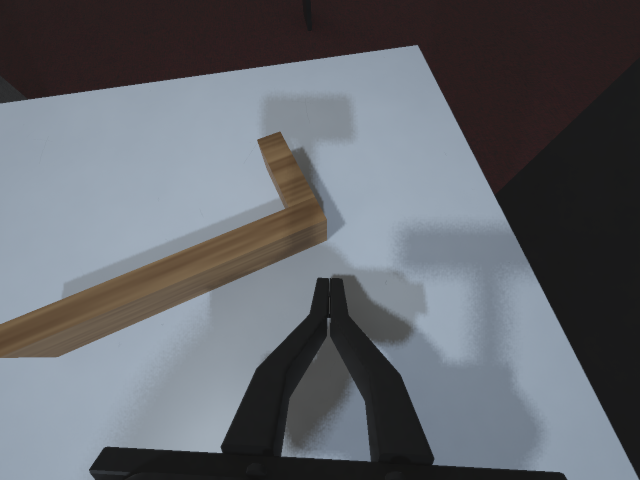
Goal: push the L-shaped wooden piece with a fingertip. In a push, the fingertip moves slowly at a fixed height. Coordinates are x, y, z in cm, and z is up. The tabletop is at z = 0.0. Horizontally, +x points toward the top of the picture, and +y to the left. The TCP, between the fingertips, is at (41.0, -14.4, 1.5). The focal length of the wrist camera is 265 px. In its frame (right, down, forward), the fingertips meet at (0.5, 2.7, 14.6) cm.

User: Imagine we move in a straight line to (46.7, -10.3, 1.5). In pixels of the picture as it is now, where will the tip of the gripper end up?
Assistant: (264, 201)

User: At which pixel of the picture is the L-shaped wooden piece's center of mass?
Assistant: (214, 250)

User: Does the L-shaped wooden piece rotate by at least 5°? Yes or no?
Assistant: Yes
